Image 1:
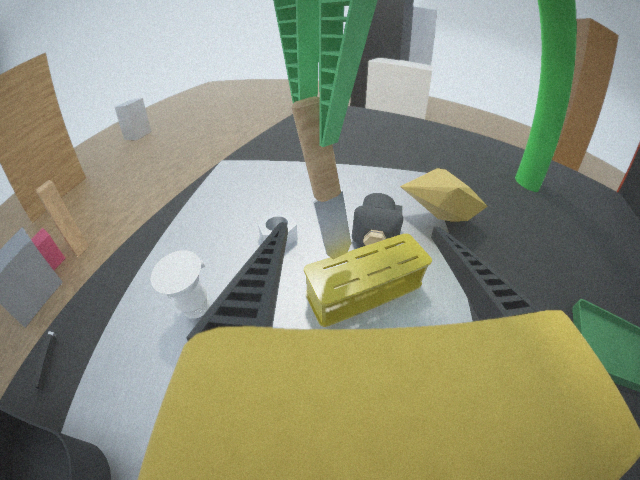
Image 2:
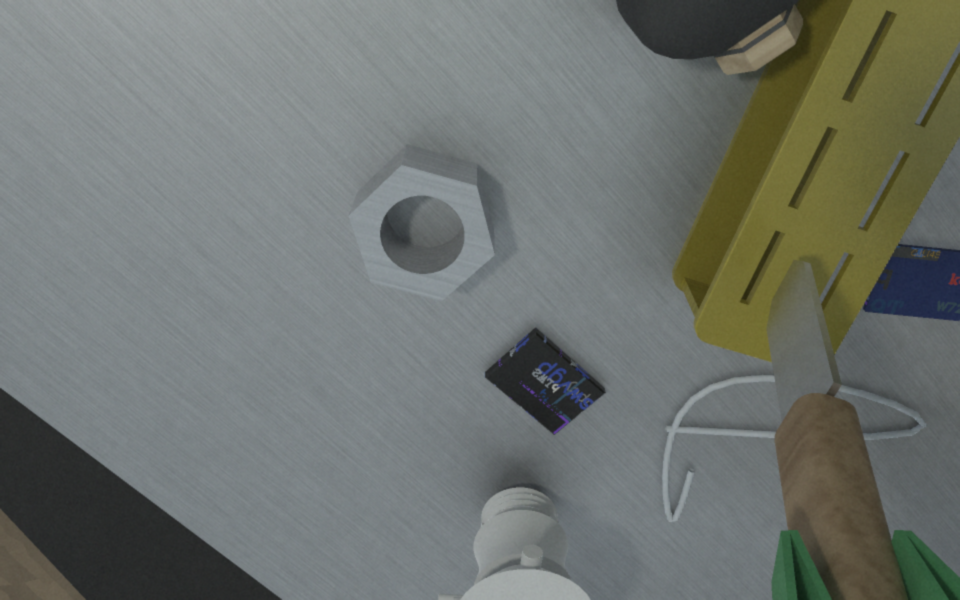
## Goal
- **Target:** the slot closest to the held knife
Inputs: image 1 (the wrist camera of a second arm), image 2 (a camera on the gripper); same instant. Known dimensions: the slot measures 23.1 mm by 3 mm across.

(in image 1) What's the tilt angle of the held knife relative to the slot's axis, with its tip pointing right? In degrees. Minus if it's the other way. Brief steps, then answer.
Tip at [340, 255]
50 mm back along its center line: [329, 204]
If it were straight, that would be at [344, 205]
The difference has a component of 14.5 px left
At about 1.46 px/mm, that's 14.5 / 1.46 = 9.9 mm
Its rear end leans asin(9.9 / 50) = 11° that way, so its tip points right
=> +11
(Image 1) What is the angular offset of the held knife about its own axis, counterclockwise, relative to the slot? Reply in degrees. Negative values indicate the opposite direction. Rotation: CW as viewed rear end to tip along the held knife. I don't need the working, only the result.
+3
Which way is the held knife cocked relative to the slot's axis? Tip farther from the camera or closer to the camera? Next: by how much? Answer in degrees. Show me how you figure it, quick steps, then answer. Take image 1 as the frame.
Tip at [340, 255]
50 mm back along its center line: [329, 204]
If it were straight, that would be at [344, 205]
The difference has a component of 1.0 px farther from the camera
At about 0.86 px/mm, that's 1.0 / 0.86 = 1.2 mm
Its rear end leans asin(1.2 / 50) = 1° that way, so its tip points closer to the camera
=> Closer, 1°
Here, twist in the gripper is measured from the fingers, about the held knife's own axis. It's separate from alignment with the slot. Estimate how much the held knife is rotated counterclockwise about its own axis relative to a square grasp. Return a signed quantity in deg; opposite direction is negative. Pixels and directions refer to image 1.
-14
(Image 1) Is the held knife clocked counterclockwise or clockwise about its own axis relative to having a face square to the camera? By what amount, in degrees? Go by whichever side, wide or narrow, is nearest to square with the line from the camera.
Counterclockwise, 20°
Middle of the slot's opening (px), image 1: [335, 264]
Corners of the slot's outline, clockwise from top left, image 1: [322, 267], [347, 259], [348, 262], [323, 270]
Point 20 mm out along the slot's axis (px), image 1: [336, 248]
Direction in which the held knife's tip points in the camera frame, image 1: [0.19, 0.74, 0.64]
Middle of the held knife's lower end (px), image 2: [784, 280]
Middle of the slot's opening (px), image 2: [761, 268]
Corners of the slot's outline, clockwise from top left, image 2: [775, 230], [785, 233], [748, 305], [739, 302]
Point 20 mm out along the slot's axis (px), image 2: [782, 300]
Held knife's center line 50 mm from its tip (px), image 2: [809, 400]
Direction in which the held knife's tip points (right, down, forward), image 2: [0.16, -0.55, 0.82]
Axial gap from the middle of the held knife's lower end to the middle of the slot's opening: 11.9 mm
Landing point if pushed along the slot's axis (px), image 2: [771, 262]
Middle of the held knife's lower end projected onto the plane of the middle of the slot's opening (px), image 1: [339, 265]
